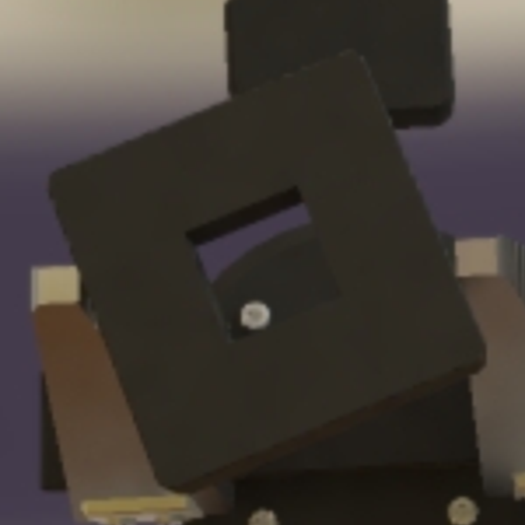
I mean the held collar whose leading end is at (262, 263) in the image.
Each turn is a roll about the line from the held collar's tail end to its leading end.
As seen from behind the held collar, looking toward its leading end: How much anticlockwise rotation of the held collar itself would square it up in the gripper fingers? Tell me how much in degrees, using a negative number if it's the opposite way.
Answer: +19
